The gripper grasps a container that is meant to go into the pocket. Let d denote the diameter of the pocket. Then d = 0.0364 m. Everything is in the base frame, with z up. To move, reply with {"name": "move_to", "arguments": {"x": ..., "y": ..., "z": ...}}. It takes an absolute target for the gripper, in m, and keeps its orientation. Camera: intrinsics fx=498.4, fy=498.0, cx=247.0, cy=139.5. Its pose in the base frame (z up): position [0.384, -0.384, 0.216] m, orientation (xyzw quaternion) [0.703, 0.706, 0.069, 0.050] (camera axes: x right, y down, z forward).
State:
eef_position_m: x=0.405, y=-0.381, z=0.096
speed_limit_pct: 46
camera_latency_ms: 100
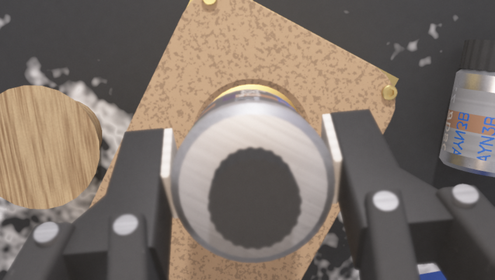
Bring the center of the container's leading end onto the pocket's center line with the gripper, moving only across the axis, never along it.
{"name": "move_to", "arguments": {"x": 0.405, "y": -0.380, "z": 0.096}}
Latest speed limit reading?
46%
